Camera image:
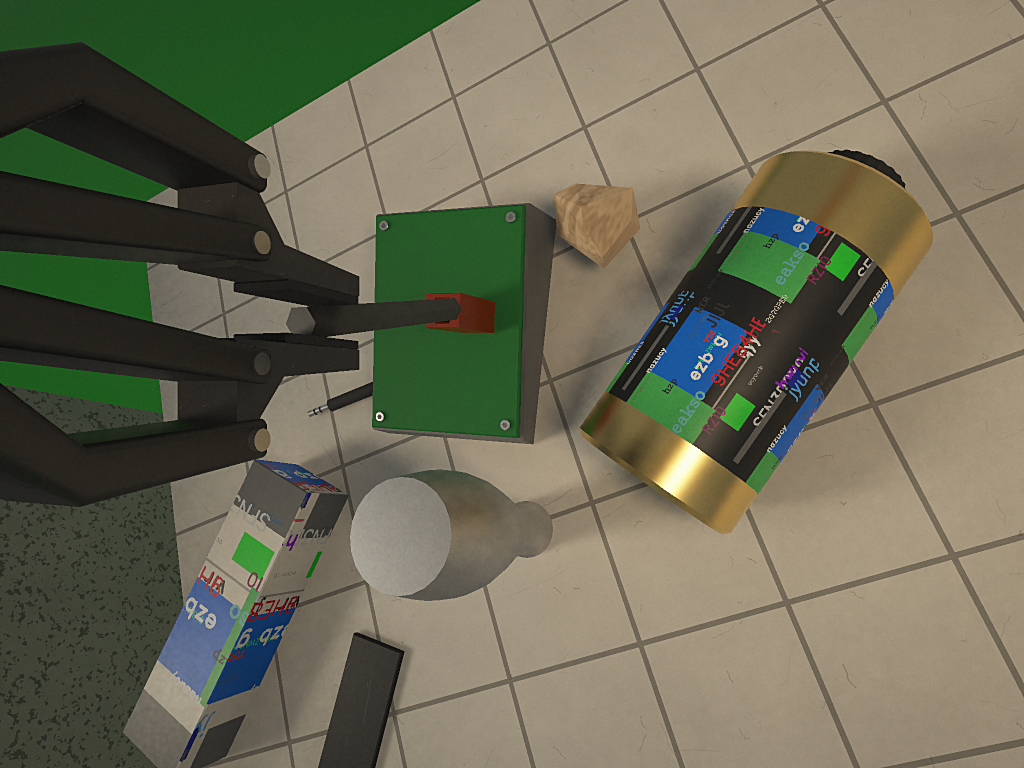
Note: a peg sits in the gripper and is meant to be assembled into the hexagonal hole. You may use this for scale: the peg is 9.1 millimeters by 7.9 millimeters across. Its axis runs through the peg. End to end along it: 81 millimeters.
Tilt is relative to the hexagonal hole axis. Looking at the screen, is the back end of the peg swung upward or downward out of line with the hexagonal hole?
downward
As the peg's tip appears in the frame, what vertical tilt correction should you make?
Tip tilted down
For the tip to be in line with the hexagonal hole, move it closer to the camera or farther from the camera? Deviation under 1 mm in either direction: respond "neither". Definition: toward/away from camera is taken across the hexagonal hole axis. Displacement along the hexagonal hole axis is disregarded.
Farther
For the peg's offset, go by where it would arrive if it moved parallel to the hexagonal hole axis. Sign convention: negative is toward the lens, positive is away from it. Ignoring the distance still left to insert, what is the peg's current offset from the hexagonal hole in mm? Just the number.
-5.9
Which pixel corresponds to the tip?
[450, 309]
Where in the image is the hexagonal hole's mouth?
[442, 310]
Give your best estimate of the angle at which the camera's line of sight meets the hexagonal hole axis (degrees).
28 degrees
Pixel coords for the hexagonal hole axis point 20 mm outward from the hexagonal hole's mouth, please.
[415, 305]
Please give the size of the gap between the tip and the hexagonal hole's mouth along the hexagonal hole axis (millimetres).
4.8 mm
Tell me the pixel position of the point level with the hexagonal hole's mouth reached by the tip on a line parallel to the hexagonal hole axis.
[456, 310]
